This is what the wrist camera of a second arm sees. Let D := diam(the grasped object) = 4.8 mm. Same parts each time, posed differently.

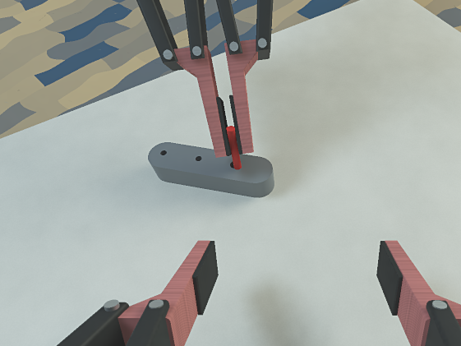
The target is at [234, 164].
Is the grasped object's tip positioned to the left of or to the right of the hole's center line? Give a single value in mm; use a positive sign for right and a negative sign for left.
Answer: 2
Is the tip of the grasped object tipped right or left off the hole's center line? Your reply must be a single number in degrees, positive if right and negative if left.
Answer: -2.7

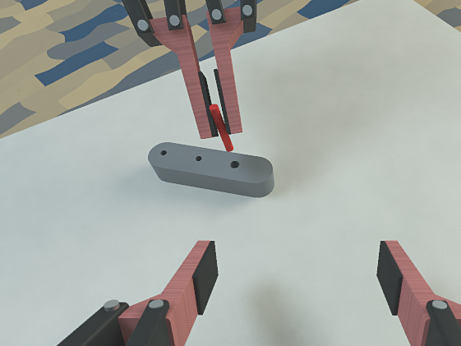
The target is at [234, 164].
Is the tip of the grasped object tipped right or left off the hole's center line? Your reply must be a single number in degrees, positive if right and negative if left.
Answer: 4.9

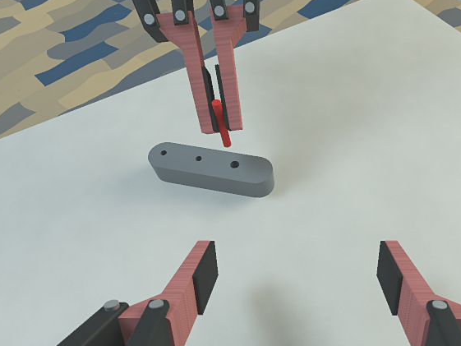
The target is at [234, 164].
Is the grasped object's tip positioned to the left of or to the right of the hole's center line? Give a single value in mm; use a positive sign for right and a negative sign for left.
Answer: -1

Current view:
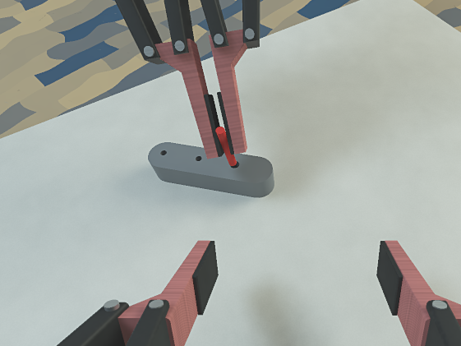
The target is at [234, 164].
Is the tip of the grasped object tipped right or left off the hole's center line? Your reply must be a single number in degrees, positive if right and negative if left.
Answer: 3.7

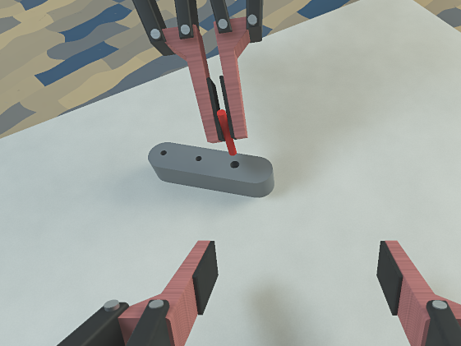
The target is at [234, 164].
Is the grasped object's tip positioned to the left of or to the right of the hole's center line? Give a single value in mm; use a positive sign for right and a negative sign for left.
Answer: 1
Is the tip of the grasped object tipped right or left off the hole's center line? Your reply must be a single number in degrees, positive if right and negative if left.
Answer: 1.2

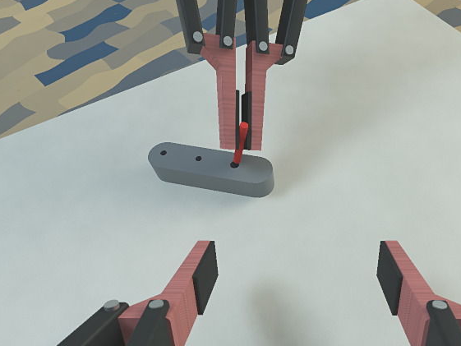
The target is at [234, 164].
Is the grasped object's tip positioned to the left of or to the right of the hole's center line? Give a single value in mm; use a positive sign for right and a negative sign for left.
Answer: 2
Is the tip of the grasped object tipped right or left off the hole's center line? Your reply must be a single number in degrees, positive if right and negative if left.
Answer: -17.1

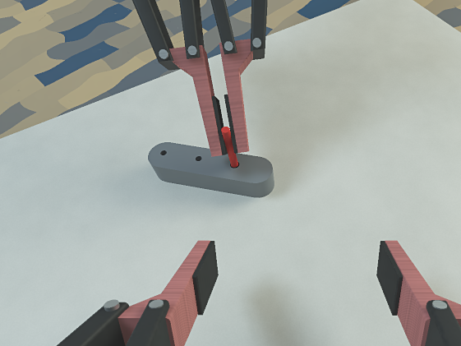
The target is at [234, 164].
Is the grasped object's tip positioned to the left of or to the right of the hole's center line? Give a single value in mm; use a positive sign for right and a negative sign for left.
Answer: 0
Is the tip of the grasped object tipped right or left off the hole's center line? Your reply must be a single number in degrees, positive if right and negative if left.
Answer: 0.0

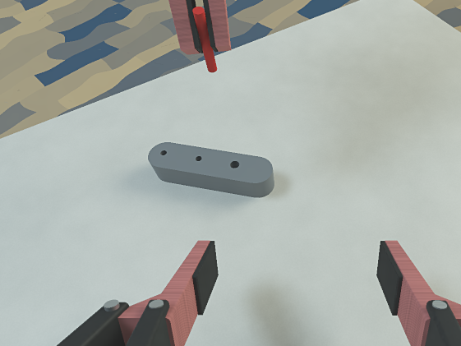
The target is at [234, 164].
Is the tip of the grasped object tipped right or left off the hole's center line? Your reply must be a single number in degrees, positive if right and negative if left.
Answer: -0.7
